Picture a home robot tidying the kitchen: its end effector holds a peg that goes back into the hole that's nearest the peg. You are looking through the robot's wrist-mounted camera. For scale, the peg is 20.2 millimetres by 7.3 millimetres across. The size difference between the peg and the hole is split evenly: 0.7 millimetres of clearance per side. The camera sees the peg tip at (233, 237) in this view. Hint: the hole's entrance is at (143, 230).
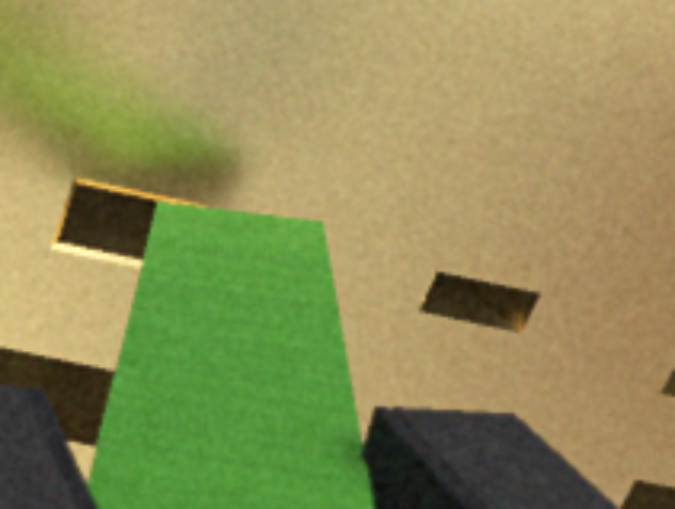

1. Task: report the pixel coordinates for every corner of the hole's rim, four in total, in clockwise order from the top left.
(78, 184), (229, 217), (206, 276), (57, 244)
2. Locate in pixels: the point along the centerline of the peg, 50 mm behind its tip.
(228, 352)
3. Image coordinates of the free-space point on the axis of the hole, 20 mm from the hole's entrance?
(181, 280)
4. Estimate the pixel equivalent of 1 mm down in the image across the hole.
7.0
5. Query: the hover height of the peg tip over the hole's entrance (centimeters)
1.2 cm
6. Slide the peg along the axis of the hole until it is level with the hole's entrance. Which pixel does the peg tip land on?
(207, 209)
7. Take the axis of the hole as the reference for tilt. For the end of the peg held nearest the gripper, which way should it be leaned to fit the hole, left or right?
right
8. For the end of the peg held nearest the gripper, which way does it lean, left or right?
left
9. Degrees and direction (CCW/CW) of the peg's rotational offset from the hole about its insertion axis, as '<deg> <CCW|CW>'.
9 CCW
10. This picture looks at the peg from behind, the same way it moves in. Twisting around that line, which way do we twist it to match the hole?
Clockwise.
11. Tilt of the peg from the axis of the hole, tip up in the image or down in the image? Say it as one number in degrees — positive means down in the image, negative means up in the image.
4
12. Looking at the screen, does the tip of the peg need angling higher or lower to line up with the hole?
Higher
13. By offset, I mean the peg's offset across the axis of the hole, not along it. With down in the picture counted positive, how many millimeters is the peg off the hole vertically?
-3 mm
